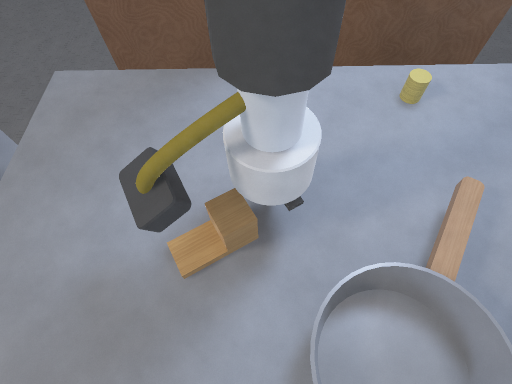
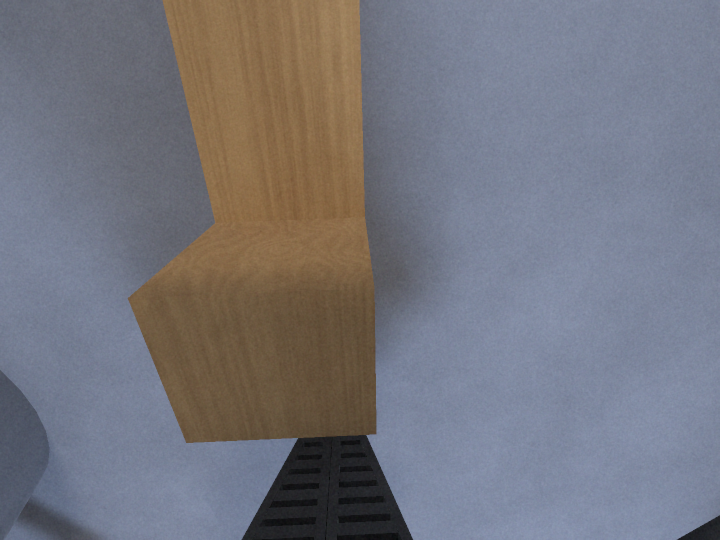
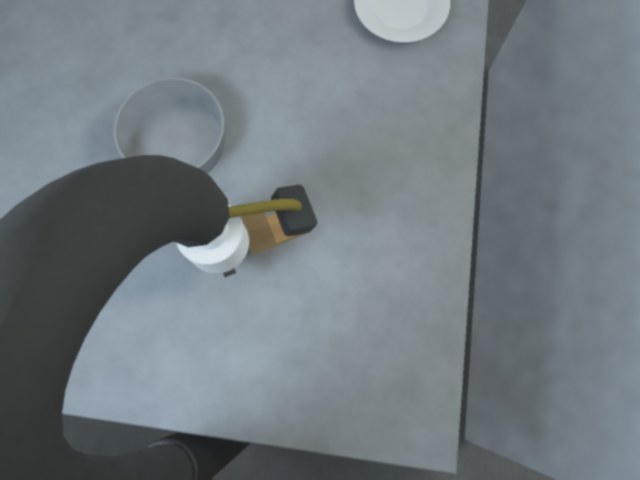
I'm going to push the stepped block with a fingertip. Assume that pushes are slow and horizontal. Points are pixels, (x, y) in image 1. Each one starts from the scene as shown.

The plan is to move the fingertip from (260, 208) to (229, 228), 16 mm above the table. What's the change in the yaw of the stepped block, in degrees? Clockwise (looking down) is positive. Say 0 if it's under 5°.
0

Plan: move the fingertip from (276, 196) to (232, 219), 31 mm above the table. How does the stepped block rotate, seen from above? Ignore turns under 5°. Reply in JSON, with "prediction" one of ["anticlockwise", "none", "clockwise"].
{"prediction": "none"}

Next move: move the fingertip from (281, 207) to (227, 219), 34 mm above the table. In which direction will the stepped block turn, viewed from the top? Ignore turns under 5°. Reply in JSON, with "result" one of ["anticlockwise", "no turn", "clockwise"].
{"result": "no turn"}

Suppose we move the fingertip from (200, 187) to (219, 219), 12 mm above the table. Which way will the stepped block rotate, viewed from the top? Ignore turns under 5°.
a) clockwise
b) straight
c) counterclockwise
b

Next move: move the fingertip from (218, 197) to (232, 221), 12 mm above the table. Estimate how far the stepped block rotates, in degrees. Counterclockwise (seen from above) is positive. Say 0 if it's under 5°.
-13

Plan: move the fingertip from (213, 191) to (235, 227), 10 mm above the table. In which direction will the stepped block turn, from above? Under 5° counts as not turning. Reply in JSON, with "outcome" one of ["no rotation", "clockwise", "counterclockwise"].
{"outcome": "clockwise"}

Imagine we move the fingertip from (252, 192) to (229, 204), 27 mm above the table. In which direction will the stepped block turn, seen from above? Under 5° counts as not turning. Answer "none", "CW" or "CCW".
CCW

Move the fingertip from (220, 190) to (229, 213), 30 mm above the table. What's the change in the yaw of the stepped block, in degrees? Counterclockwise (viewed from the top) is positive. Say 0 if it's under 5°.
-12

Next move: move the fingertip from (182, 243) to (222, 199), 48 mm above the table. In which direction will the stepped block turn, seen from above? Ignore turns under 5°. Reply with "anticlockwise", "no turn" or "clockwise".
clockwise

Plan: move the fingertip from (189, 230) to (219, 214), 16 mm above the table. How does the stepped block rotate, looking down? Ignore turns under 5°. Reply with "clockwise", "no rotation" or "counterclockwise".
clockwise
